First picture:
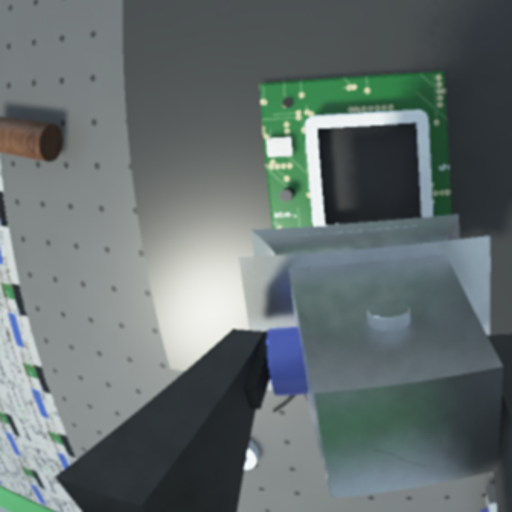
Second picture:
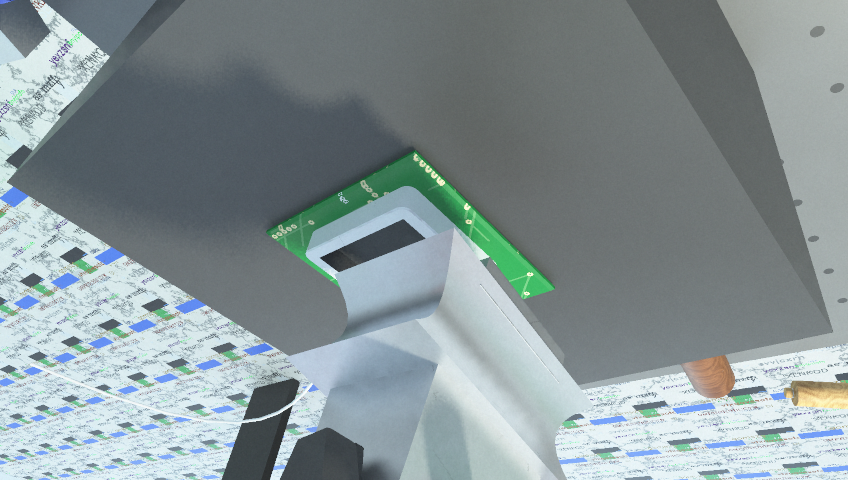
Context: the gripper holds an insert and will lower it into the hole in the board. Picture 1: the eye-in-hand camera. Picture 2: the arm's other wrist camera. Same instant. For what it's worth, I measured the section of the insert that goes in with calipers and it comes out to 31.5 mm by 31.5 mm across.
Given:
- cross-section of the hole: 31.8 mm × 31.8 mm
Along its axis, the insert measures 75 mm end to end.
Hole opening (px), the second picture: x=399, y=271
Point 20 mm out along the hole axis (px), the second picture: x=384, y=334

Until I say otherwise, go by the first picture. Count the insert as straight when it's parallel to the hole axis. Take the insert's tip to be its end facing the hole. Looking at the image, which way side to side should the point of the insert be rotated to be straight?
Right

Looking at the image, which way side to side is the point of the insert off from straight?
Left
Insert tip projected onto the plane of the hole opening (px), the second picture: x=480, y=249
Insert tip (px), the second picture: x=472, y=319
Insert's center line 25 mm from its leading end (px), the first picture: x=369, y=309
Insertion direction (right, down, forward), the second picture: [0.16, -0.76, 0.63]
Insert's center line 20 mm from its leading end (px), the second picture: x=448, y=389

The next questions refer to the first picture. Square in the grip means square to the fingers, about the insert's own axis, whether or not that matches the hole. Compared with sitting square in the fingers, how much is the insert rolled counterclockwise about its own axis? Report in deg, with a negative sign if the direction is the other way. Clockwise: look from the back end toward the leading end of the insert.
2

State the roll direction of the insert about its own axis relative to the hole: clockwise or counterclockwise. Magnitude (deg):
Clockwise, 1°
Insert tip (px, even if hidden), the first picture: x=358, y=274
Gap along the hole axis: 21 mm
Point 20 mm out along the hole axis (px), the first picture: x=363, y=187
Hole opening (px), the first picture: x=369, y=174
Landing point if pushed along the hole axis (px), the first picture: x=364, y=251

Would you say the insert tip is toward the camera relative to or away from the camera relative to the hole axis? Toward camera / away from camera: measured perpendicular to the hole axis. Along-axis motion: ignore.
Away

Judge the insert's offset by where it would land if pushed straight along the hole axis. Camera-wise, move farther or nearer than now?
Nearer

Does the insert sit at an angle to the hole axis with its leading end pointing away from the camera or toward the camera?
Away
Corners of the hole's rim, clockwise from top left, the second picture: x=319, y=257, x=403, y=218, x=479, y=285, x=395, y=314

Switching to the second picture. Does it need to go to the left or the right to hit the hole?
left

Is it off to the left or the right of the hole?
right
